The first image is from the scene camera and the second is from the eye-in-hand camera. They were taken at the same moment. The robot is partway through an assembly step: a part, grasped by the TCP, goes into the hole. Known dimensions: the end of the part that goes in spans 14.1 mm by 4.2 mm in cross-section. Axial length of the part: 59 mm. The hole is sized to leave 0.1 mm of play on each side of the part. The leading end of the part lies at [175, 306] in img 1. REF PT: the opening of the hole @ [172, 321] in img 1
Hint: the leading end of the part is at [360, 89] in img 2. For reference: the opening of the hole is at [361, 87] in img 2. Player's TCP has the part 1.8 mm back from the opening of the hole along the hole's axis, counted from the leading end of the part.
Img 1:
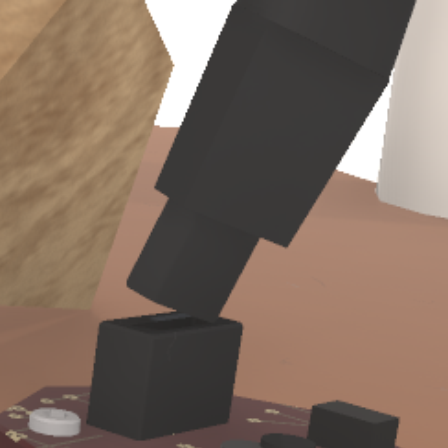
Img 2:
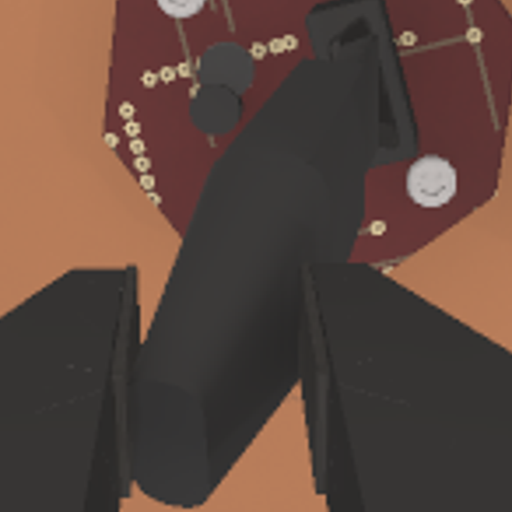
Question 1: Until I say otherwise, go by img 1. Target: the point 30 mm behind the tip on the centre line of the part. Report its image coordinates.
[296, 74]

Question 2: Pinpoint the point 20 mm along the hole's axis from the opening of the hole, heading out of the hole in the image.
[196, 154]

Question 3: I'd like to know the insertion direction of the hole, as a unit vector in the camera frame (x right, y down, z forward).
[-0.09, 0.95, 0.31]

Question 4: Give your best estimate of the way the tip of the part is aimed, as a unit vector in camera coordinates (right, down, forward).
[-0.41, 0.86, 0.31]

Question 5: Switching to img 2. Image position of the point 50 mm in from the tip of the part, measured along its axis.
[208, 372]

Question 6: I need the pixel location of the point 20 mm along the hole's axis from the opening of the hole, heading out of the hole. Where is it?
[352, 121]

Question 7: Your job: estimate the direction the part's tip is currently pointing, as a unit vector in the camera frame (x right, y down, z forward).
[0.33, -0.42, 0.85]

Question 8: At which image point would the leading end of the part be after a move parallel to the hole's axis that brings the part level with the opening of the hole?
[361, 87]

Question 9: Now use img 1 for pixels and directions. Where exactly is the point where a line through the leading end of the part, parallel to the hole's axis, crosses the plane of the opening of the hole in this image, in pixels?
[173, 321]

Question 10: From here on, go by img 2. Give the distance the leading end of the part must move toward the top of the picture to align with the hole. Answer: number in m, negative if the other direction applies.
0.000

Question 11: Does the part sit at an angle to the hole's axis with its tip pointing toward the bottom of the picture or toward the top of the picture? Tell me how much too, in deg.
up, 16 degrees

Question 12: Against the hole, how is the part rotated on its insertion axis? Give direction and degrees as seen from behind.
Clockwise 17°

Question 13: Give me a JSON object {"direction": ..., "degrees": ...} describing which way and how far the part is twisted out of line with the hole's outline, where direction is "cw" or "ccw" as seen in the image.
{"direction": "cw", "degrees": 17}
